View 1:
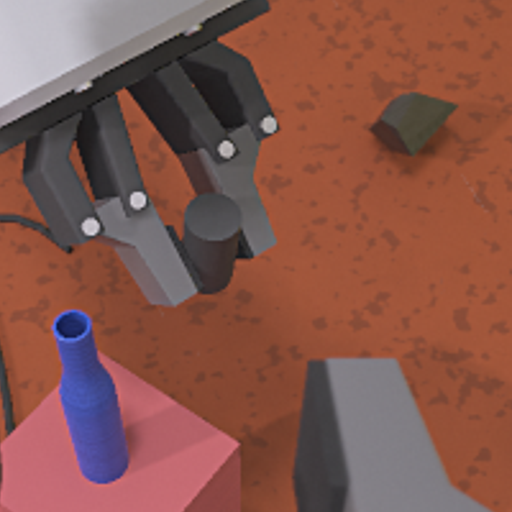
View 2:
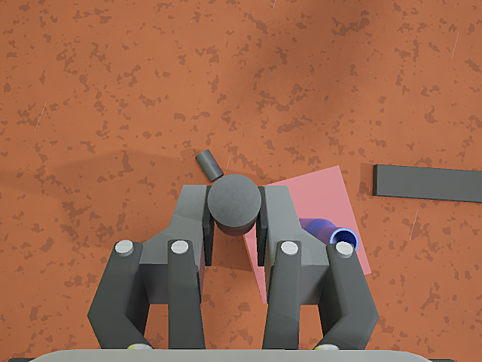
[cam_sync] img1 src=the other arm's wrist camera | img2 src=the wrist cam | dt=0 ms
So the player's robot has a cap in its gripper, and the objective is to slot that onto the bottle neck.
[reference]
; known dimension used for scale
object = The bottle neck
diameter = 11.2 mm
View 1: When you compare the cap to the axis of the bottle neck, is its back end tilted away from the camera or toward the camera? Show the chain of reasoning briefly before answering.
If it were straight, the cap would be seen about 38° from end-on
It's seen about 32° from end-on
Its back end leans 38 - 32 = 6° toward the camera, so its leading end points away from the camera
So: toward
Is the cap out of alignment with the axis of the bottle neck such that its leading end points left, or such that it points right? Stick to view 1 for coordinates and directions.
left
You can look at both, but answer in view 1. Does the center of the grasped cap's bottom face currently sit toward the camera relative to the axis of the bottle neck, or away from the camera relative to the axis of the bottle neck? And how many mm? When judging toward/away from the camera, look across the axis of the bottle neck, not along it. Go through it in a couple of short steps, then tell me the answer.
View 1: leading end at x=206, y=271, bottle neck at x=71, y=325
View 2: leading end at x=235, y=215, bottle neck at x=344, y=242
Let g be the gap along the axis, d the offset away from view 1's camera, and s the offset to the right in view 1
s ≈ 40.8 mm
In view 1 it looks 6.3 mm out along the axis: 0.59 g + 0.8 d - 0.09 s = 6.3
In view 2 it looks -1.1 mm across the axis (down is positive): 0.96 d - 0.28 s = -1.1
Solving: g = 2.3 mm, d = 10.8 mm
So: 10.8 mm away
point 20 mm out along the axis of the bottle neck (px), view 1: x=61, y=283
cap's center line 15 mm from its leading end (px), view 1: x=209, y=243
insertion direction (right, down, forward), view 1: [0.06, 0.56, 0.83]
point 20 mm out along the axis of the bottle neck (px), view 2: x=364, y=246
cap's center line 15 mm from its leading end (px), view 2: x=235, y=208
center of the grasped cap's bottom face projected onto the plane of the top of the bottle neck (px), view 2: x=235, y=215
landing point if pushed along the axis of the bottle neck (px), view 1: x=206, y=276
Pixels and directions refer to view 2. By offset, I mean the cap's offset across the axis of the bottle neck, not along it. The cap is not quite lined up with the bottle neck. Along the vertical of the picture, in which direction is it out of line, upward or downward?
Upward
